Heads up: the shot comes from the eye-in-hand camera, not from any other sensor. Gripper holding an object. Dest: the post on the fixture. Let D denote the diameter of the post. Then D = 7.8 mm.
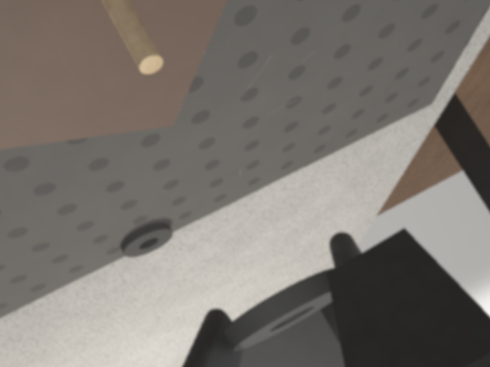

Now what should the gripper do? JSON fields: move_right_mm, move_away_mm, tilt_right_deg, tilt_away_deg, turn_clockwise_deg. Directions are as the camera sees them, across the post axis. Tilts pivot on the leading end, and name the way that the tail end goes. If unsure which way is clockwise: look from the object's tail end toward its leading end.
{"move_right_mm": 0.2, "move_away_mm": -2.4, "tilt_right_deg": 0, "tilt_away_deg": 0, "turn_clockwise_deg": 0}
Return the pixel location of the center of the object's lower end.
(282, 300)
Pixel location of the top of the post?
(151, 64)
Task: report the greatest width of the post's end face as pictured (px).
25
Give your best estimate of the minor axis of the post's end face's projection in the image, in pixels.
16
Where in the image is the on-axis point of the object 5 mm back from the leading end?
(290, 315)
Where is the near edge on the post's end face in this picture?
(147, 57)
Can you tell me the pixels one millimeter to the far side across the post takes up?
2.1
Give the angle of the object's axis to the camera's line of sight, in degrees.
82
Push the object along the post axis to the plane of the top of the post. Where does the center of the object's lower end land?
(153, 69)
